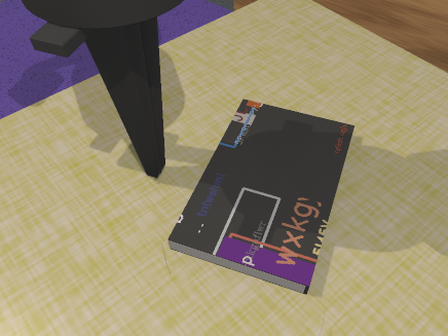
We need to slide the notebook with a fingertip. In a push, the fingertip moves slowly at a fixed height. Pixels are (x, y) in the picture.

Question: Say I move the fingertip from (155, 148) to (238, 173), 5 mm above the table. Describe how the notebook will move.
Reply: It slides along with almost no turn.
